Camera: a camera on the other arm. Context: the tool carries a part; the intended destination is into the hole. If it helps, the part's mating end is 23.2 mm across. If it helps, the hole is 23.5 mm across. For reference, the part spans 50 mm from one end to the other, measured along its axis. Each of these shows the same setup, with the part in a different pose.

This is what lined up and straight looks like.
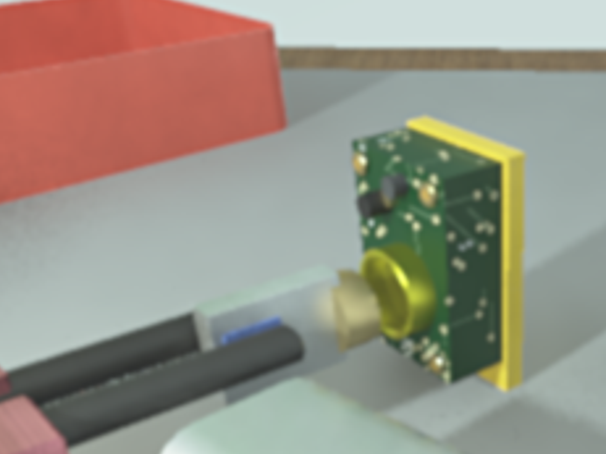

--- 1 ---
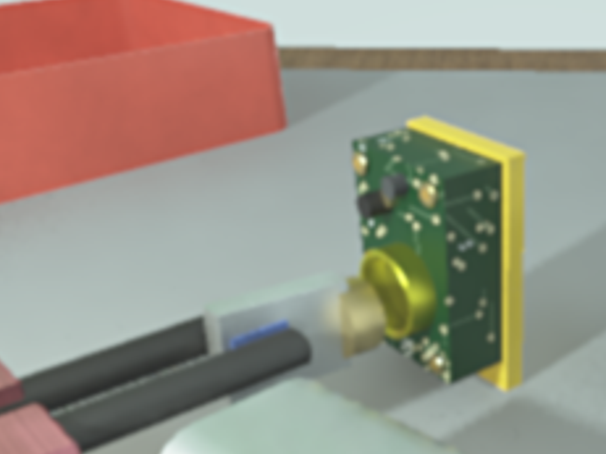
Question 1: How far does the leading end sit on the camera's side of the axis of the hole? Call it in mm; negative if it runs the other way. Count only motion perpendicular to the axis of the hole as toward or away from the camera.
-2.4
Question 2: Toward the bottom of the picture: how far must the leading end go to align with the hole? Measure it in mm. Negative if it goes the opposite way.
-2.7
